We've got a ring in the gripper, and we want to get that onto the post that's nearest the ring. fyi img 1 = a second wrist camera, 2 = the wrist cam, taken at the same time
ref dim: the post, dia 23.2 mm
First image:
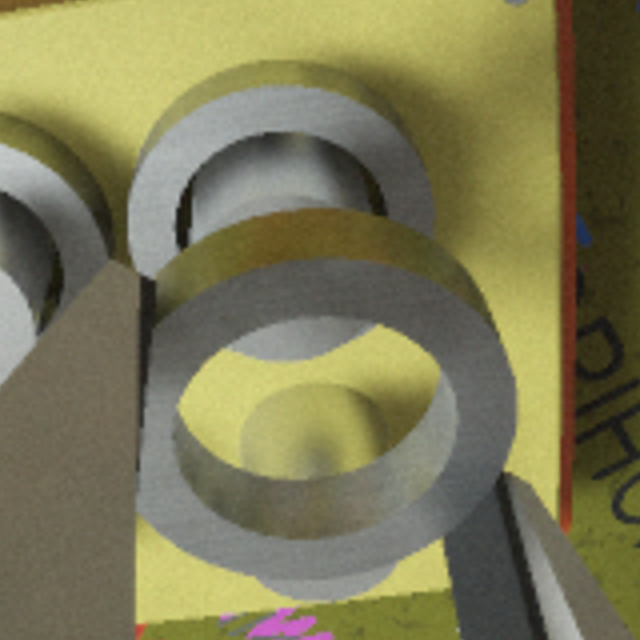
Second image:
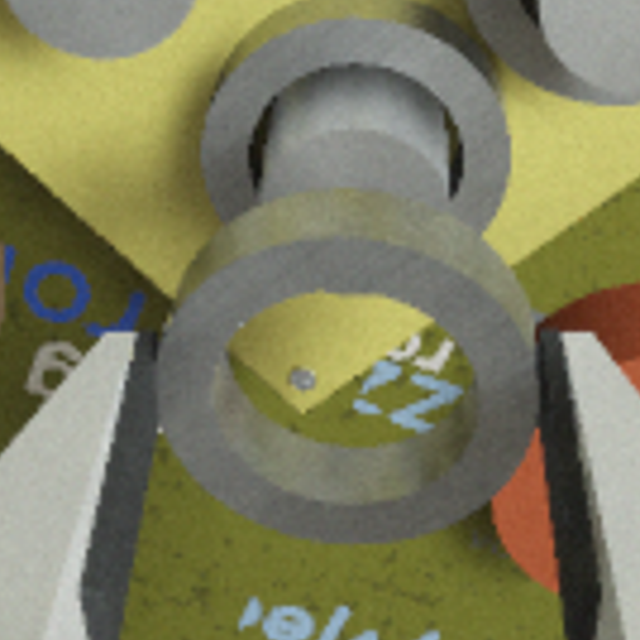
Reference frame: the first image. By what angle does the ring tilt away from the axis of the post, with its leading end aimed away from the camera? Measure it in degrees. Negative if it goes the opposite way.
-2
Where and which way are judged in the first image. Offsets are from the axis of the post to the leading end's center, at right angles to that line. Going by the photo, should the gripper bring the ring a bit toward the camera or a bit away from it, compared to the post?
A bit away from the camera, 2.2 mm.
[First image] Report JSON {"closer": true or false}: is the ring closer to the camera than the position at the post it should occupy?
{"closer": true}
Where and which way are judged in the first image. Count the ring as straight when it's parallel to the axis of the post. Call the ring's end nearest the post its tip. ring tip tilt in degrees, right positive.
-2
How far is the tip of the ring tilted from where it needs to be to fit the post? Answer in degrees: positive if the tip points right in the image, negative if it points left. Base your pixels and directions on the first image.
-2°
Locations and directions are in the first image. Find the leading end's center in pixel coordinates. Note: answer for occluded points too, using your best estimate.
[307, 377]
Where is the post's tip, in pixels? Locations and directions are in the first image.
[285, 281]
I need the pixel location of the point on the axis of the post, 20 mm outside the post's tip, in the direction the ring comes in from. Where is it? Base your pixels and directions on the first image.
[292, 379]
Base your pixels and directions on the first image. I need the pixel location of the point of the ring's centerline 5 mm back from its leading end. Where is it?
[312, 407]
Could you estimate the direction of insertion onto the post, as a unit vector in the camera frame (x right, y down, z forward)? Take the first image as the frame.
[-0.04, -0.56, 0.83]
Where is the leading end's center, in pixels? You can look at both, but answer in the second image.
[351, 348]
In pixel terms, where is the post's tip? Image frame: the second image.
[354, 215]
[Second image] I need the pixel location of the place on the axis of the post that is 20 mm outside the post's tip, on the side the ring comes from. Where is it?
[350, 311]
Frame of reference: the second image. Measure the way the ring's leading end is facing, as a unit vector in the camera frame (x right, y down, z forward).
[0.05, -0.58, 0.82]
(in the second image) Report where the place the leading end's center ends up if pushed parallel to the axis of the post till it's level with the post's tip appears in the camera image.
[355, 234]
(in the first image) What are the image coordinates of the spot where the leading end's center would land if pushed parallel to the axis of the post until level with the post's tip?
[297, 264]
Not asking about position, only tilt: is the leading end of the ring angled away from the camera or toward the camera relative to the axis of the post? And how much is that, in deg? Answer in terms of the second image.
0°
